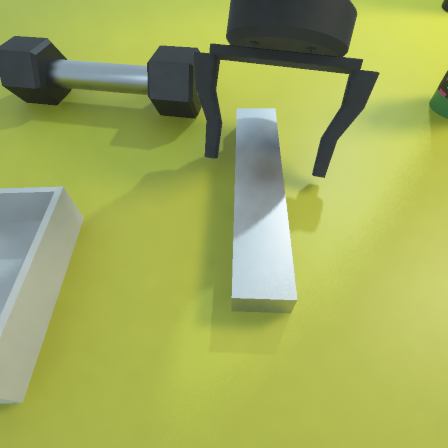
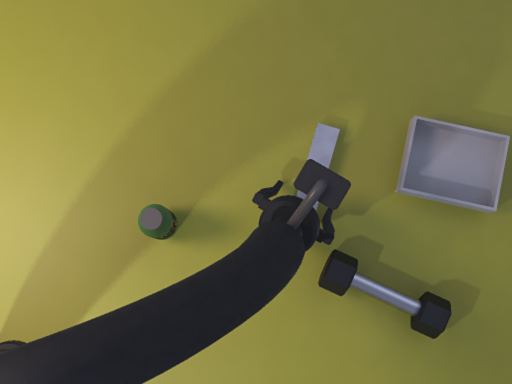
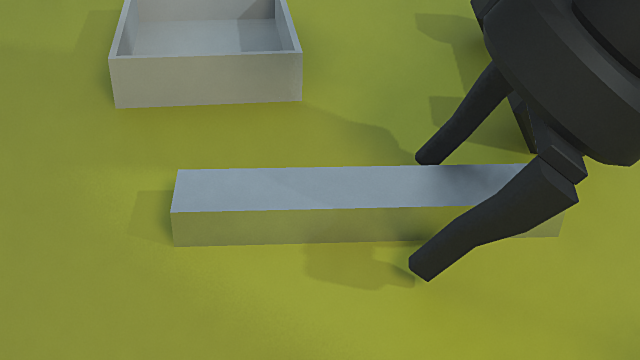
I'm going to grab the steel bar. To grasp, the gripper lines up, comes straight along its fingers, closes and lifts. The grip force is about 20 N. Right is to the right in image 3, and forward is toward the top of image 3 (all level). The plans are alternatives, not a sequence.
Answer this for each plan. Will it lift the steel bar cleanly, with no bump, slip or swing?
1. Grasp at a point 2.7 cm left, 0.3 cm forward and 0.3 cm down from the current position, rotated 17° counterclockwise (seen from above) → Yes
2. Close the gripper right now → No
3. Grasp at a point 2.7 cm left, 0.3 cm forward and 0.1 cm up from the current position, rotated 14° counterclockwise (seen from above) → Yes
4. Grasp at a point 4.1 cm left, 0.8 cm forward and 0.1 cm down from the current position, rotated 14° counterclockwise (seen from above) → Yes
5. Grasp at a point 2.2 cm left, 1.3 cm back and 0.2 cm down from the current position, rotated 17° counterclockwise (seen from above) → Yes
